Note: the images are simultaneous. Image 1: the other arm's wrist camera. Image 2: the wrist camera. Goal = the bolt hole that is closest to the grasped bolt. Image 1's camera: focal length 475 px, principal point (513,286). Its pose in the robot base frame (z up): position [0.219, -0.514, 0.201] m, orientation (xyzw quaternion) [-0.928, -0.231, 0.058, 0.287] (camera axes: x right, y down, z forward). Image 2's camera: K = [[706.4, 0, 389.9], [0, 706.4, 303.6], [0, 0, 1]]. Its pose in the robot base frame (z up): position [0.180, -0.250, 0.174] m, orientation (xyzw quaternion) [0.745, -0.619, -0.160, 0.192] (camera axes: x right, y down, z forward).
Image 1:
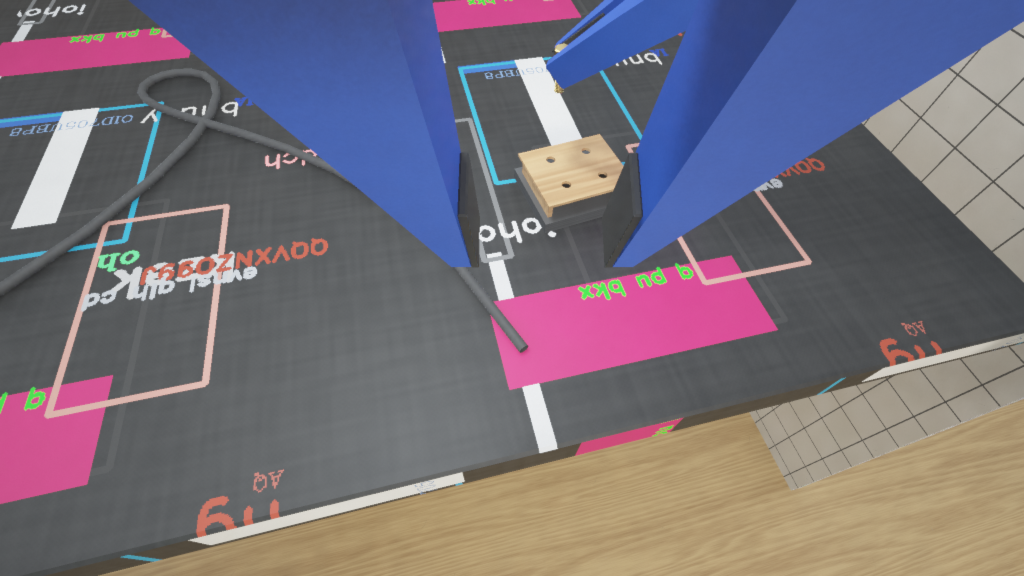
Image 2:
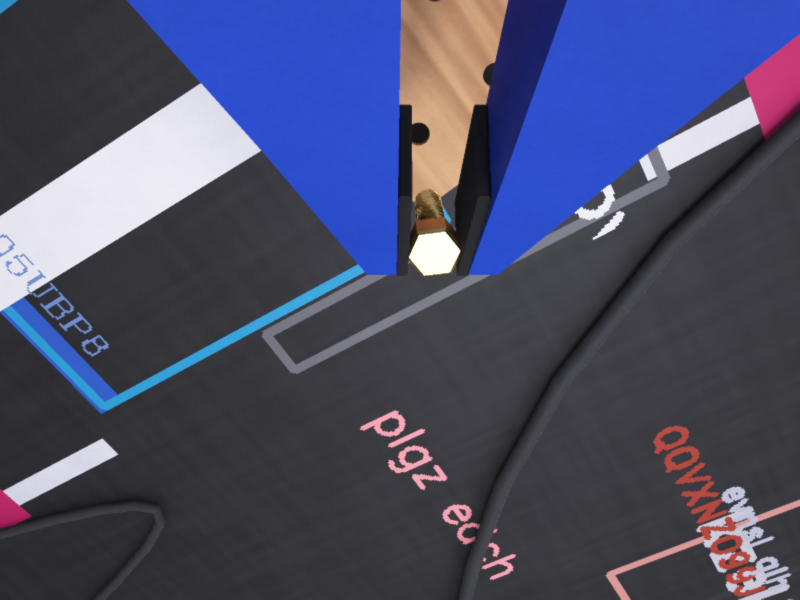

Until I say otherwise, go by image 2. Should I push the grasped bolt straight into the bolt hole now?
Yes. It's lined up and straight, so push it straight in.

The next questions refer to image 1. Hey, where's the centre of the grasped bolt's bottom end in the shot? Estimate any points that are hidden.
(558,91)

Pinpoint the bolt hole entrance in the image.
(550,159)

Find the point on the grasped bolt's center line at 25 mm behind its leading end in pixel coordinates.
(563,51)

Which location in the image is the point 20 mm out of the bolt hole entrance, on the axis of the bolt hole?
(553,136)

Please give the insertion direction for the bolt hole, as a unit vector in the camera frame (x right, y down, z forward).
[-0.02, 0.56, 0.83]

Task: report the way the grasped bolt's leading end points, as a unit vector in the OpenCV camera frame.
[-0.03, 0.56, 0.83]

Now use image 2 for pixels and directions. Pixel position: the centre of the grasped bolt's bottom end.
(428,201)

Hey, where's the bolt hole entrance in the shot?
(418,134)

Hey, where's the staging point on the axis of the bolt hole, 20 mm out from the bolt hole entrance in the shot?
(421,155)

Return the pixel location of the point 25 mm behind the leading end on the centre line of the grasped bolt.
(434,249)

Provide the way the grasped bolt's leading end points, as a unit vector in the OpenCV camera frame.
[0.00, -0.49, 0.87]

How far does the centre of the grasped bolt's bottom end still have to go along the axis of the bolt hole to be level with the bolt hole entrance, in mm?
53.9 mm

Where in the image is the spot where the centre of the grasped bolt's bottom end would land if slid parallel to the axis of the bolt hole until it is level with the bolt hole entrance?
(419,133)

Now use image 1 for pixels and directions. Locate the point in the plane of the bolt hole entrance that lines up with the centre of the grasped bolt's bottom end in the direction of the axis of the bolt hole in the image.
(550,160)
